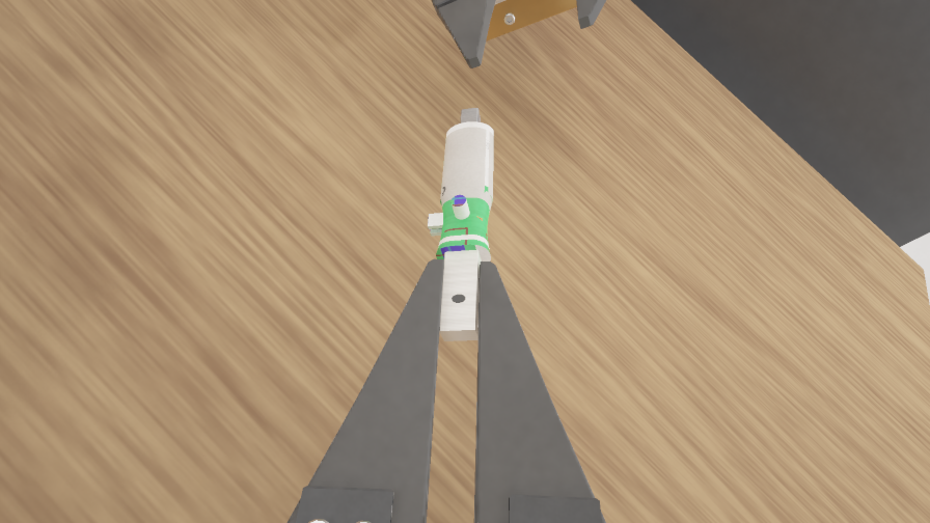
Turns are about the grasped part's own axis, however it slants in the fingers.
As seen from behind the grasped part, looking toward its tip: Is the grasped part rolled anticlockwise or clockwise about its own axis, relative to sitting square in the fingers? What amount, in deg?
12 degrees anticlockwise
